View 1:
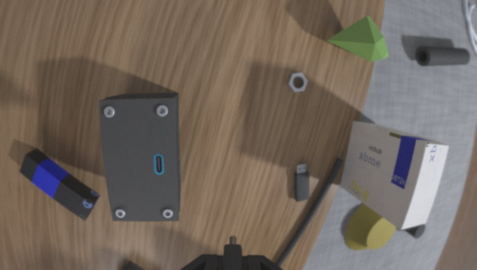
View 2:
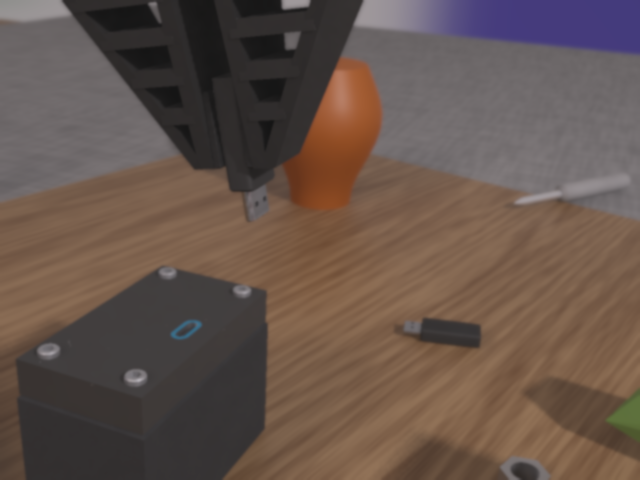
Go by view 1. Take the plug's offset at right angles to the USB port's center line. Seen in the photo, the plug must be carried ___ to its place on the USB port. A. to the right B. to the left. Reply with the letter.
B
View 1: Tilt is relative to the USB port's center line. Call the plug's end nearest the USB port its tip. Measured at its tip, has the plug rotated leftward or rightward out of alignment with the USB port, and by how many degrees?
Rightward, 11°
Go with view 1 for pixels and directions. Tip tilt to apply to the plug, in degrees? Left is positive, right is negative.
+11°
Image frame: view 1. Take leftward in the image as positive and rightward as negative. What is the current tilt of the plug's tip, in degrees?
-11°
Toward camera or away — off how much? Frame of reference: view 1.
16.7 mm away from the camera.
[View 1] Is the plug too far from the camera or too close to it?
Too far from the camera, by 16.7 mm.
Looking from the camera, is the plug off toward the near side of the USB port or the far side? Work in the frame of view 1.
Far side
